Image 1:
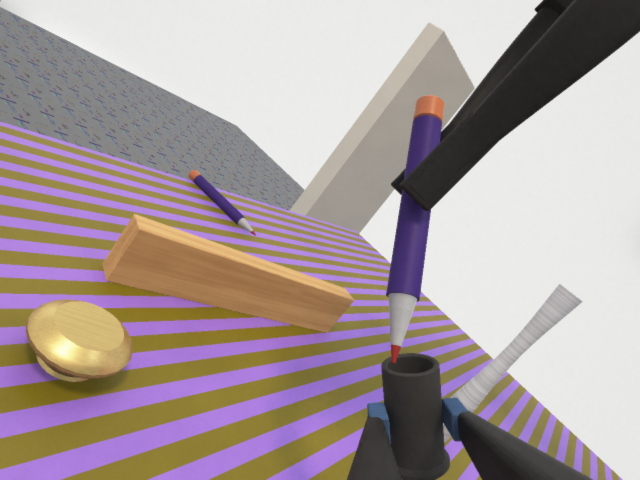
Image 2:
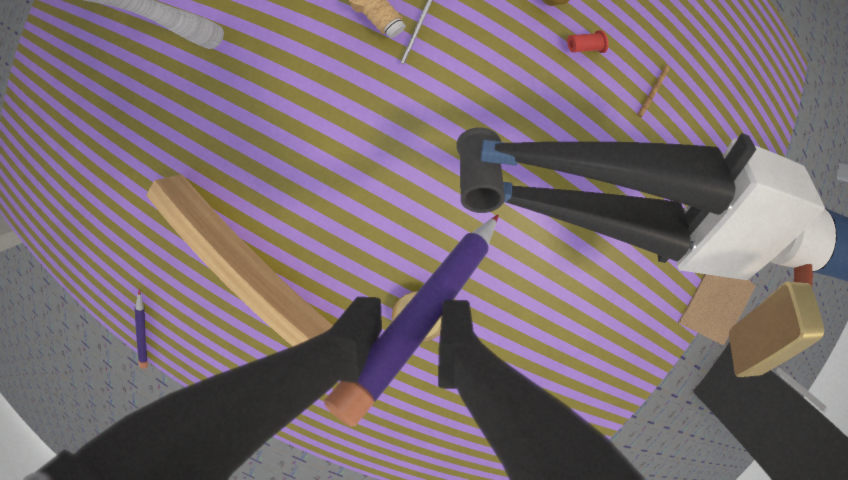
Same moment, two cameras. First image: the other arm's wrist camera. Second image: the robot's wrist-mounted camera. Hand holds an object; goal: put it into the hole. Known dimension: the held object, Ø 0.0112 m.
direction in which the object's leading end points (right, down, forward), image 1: [-0.20, 0.91, -0.36]
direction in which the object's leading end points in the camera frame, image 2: [0.54, -0.57, 0.62]
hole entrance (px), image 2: (482, 200)
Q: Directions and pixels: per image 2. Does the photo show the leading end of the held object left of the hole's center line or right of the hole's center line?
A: right
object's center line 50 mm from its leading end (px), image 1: (413, 221)
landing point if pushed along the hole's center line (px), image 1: (394, 373)
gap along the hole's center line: 0.003 m
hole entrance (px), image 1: (409, 363)
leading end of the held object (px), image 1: (393, 363)
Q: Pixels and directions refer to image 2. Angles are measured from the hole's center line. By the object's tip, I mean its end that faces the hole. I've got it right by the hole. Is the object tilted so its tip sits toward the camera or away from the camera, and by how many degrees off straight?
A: Tip away from the camera, 21°
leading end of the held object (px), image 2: (497, 215)
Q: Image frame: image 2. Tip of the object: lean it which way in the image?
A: Left
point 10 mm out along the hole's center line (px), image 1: (407, 334)
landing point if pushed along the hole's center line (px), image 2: (497, 209)
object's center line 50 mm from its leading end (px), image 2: (438, 293)
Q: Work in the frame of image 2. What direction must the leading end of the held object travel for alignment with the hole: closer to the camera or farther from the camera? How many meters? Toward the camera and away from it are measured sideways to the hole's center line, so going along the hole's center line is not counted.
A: closer, 0.007 m
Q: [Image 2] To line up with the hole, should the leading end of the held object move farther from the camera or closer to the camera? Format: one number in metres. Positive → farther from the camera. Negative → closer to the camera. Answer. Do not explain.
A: -0.007
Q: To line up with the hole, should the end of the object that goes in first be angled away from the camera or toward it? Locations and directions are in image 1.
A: away
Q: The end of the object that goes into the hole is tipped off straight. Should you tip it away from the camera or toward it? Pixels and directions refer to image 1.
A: away
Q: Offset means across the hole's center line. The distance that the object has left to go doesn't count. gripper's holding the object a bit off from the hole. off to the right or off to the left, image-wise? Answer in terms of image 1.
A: to the left
